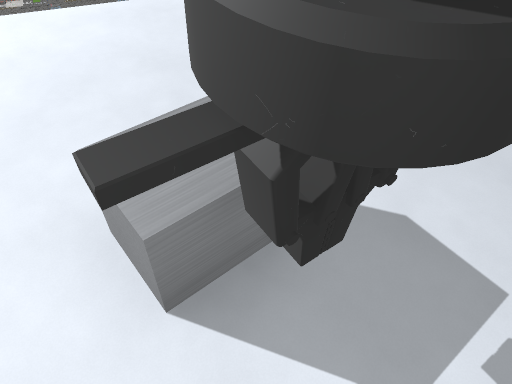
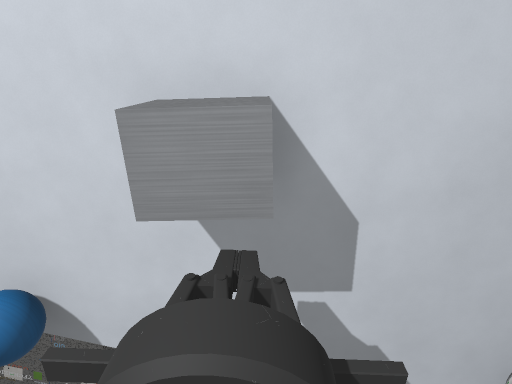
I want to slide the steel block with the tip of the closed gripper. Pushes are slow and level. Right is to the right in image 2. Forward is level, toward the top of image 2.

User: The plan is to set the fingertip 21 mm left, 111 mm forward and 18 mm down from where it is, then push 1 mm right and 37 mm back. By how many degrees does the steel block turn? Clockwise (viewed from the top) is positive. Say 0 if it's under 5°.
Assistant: 0
